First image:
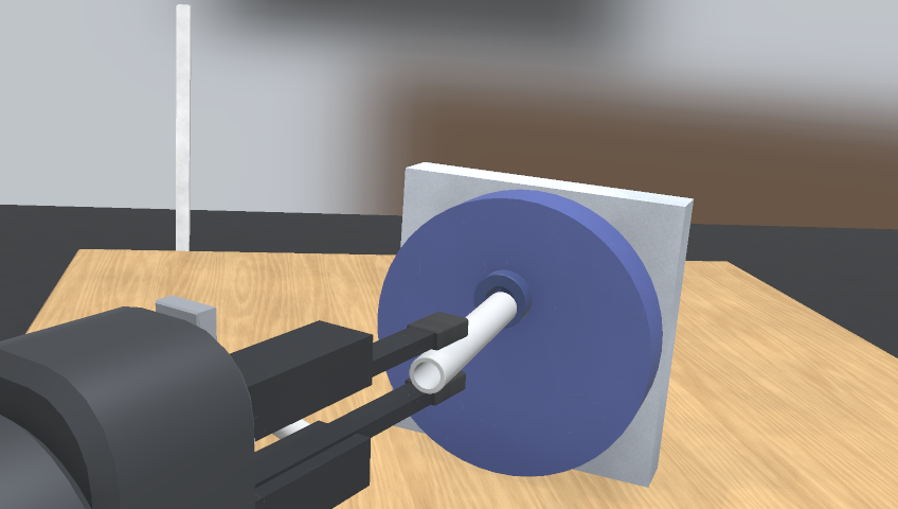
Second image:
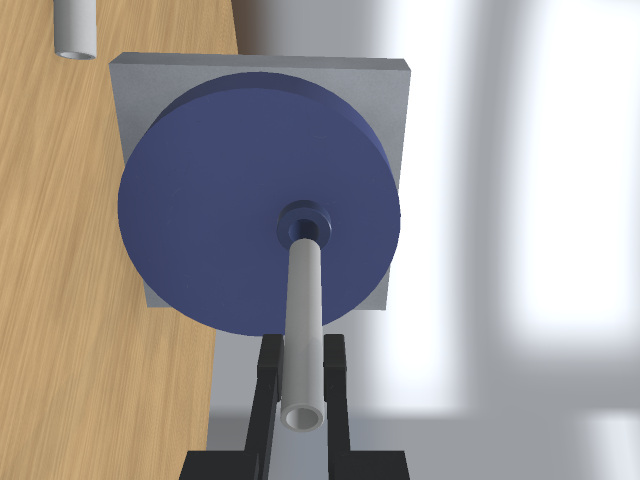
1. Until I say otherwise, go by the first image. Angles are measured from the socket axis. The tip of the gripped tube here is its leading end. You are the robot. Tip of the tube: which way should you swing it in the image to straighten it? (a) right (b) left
a

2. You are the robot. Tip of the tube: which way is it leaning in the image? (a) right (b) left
b

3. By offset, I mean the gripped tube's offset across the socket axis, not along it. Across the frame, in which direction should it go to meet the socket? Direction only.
left

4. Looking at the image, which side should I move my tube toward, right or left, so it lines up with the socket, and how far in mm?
Left, 3.8 mm
